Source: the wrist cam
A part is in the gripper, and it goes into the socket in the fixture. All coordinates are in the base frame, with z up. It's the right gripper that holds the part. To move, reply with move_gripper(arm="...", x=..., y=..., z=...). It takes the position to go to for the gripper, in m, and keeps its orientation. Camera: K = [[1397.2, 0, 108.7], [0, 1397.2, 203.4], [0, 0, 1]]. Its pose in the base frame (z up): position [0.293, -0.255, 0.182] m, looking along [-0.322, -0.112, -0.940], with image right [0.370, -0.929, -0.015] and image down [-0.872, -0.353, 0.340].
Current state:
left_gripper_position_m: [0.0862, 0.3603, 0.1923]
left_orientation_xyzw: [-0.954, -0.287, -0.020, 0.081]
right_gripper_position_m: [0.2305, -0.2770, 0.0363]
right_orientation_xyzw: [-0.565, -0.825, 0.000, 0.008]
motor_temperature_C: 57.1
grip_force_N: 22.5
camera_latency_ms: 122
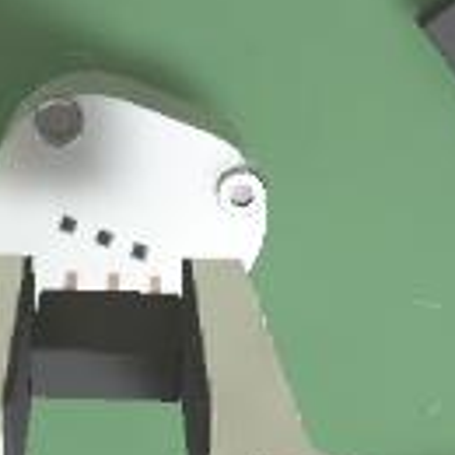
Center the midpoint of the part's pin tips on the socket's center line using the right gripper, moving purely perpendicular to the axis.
move_gripper(arm="right", x=0.2305, y=-0.2754, z=0.0363)
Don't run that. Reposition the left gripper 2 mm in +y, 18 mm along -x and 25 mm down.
move_gripper(arm="left", x=0.0682, y=0.3623, z=0.1673)
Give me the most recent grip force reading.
22.5 N
